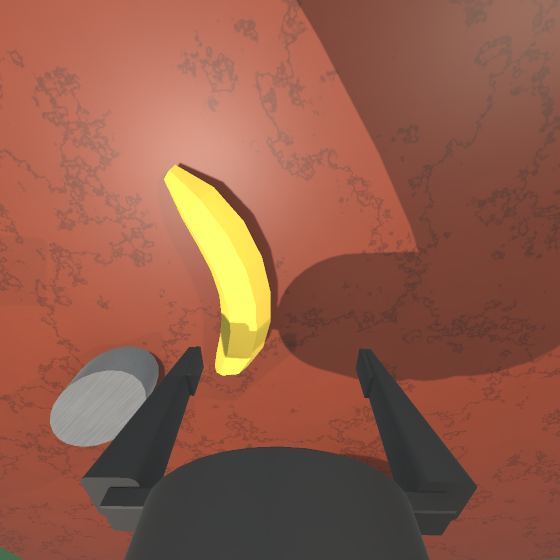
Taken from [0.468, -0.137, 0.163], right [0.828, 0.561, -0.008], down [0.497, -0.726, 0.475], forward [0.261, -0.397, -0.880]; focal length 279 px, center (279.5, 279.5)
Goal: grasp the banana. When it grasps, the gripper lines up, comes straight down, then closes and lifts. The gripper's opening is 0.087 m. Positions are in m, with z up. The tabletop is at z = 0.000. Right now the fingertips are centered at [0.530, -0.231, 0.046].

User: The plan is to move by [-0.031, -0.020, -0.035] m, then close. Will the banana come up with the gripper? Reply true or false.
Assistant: true

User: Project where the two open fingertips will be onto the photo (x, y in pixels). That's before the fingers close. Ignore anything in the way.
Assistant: [161, 317] and [290, 319]

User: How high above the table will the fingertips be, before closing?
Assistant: 0.011 m
